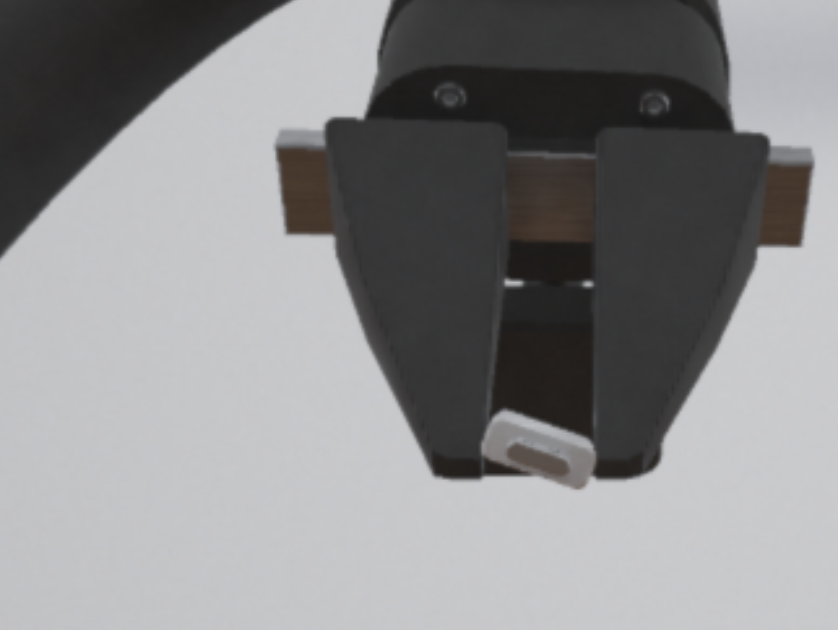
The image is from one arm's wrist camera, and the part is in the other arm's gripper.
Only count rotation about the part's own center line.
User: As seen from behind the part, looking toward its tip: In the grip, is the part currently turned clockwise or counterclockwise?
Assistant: Counterclockwise
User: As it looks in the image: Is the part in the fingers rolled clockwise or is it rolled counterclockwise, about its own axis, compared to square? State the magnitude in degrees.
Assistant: 18.9° clockwise
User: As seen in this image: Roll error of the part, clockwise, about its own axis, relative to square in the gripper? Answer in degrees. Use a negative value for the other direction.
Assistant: 18.9
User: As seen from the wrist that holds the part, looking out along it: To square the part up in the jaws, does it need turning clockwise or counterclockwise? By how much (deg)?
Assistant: 18.9° clockwise
